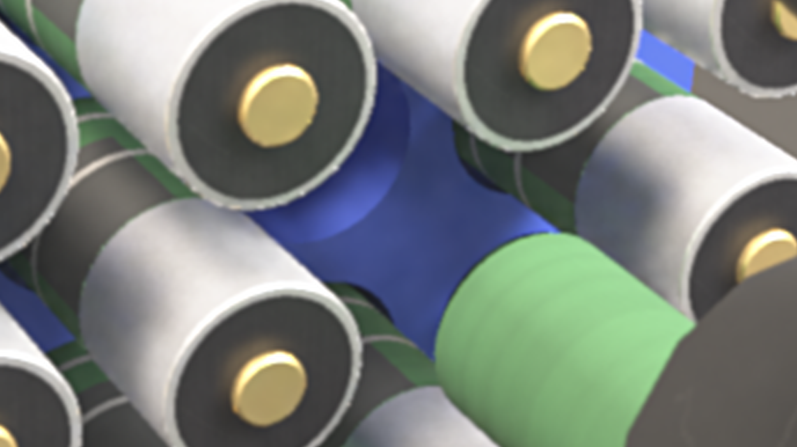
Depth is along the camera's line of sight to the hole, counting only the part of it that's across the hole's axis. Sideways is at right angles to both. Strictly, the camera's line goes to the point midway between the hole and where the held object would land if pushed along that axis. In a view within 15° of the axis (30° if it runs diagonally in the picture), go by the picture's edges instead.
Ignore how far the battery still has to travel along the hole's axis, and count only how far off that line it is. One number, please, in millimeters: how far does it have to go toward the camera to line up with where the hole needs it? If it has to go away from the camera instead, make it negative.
+0.8 mm
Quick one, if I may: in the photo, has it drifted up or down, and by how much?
Down, 0.7 mm
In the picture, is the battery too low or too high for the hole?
It's too low in the picture.
